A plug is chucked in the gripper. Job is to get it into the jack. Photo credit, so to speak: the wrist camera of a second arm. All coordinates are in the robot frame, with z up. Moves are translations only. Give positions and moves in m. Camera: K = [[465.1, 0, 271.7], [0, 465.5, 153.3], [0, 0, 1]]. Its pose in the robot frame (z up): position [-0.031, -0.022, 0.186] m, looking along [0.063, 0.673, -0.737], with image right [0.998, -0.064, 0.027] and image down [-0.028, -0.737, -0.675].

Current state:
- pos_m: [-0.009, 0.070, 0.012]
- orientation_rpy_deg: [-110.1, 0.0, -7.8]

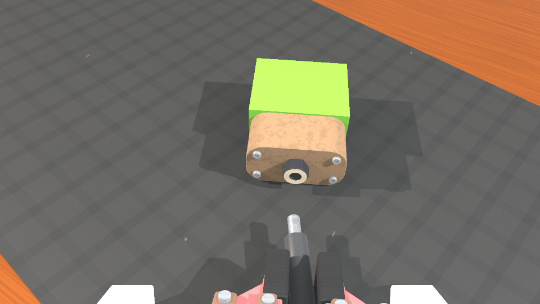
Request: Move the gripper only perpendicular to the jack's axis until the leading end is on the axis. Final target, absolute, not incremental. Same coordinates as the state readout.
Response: [-0.009, 0.070, 0.012]
